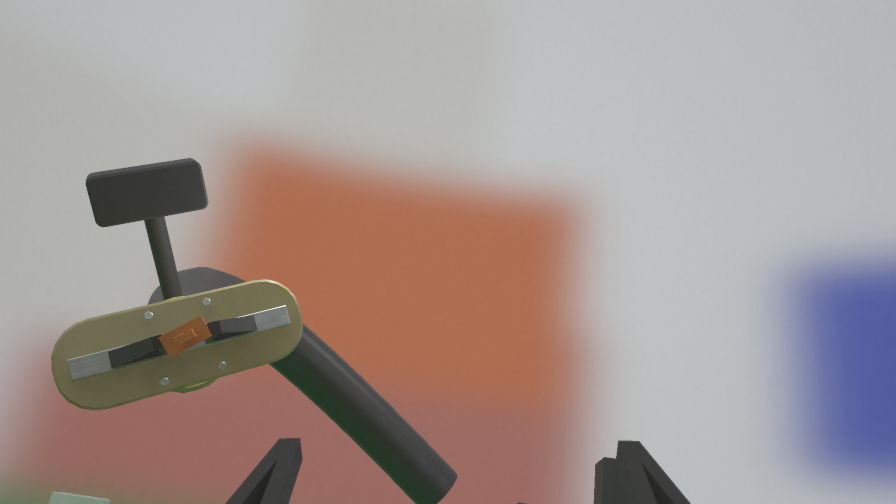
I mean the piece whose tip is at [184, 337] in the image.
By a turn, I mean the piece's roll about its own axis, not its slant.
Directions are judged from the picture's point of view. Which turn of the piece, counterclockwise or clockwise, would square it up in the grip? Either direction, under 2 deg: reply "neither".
clockwise
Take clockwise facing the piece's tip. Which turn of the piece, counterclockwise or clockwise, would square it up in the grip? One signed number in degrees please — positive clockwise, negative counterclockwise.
15
